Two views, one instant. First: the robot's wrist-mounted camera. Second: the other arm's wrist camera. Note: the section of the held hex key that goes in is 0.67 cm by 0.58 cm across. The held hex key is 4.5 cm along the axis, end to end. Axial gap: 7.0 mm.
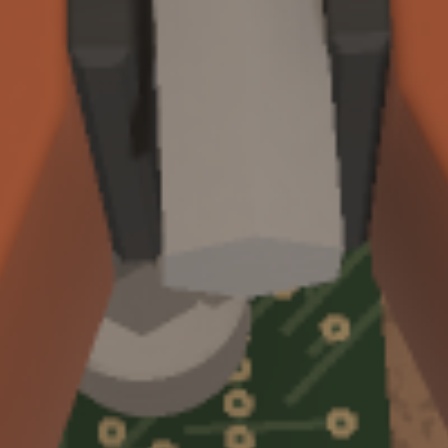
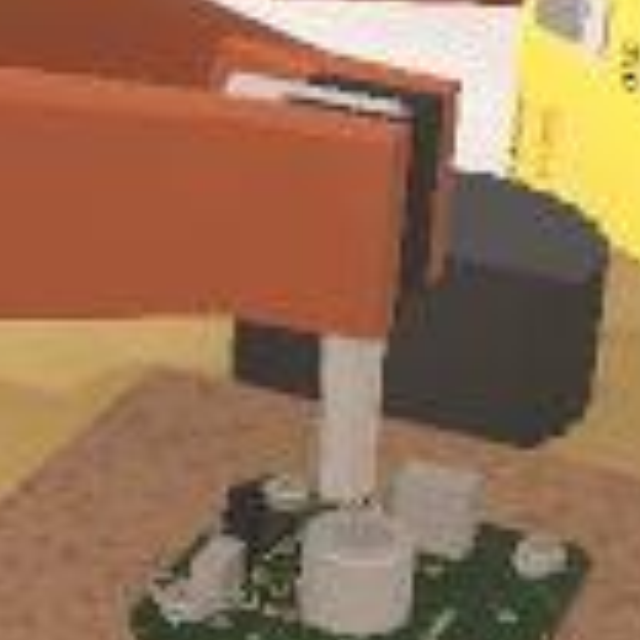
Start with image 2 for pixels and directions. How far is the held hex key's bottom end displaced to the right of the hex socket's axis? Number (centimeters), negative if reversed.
-0.2
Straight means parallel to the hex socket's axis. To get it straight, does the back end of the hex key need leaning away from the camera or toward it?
Away from the camera
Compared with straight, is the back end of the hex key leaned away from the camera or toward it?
Toward the camera
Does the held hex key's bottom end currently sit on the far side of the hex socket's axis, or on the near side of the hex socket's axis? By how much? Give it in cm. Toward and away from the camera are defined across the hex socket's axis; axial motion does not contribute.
0.4 cm to the near side
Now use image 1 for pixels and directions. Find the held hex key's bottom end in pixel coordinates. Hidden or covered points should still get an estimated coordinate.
(210, 253)
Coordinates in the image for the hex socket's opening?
(141, 278)
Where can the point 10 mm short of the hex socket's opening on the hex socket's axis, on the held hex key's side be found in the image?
(130, 220)
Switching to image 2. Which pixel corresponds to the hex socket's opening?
(360, 533)
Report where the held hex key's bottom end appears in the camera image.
(343, 490)
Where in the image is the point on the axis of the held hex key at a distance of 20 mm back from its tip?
(354, 323)
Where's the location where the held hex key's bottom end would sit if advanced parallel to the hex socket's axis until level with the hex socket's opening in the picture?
(338, 547)
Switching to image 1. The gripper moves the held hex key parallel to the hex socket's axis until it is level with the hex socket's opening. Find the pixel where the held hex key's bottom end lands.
(214, 291)
